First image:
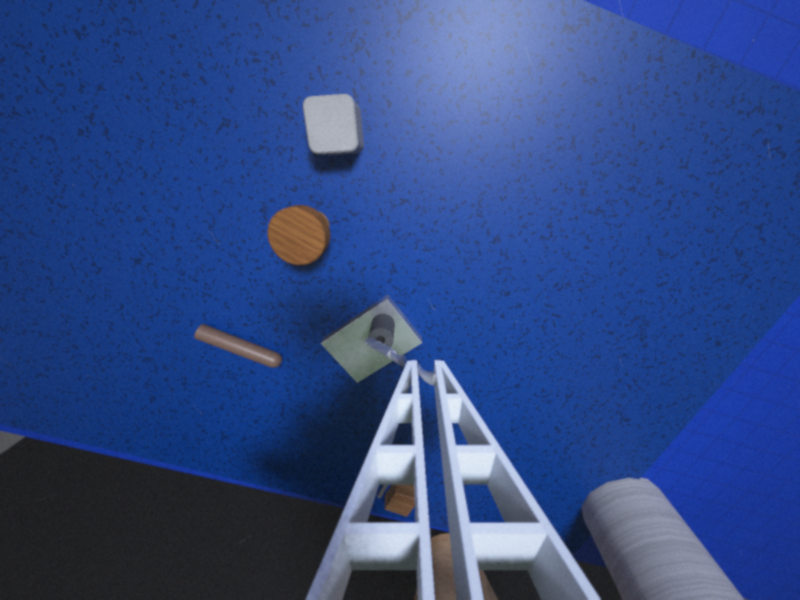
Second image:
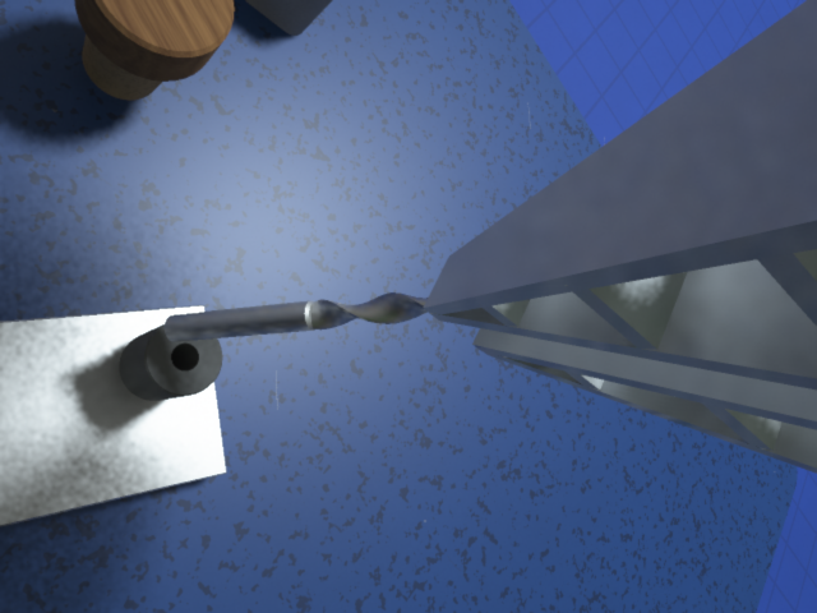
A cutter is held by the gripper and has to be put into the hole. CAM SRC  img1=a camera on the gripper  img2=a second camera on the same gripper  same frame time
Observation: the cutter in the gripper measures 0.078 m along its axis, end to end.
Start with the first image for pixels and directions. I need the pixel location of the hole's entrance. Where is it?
[380, 339]

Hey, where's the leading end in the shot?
[369, 341]

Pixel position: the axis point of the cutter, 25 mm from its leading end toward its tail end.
[385, 350]

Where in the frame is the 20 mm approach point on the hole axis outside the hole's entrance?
[378, 356]

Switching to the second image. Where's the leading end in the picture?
[171, 328]

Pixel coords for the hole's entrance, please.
[185, 357]

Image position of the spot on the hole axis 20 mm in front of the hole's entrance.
[216, 347]

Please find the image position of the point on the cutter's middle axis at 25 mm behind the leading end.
[271, 319]

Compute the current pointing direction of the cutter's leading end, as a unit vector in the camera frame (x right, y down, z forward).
[-0.93, 0.08, 0.37]

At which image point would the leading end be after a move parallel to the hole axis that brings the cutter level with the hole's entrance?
[163, 332]

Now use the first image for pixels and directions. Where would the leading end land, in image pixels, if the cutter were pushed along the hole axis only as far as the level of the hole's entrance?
[370, 336]

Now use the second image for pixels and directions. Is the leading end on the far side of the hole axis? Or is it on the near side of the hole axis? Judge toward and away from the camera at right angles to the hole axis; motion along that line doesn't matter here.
Near side

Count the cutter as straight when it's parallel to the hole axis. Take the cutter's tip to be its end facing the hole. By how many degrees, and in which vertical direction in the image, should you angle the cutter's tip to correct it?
12° down

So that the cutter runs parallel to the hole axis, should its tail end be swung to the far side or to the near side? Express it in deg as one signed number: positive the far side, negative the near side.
-30

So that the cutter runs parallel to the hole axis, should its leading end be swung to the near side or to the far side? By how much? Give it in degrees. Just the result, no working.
30° to the far side

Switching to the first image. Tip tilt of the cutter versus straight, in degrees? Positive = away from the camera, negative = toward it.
+21°

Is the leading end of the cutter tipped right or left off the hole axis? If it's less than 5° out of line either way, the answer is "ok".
Left

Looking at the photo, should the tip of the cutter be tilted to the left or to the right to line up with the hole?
To the right.
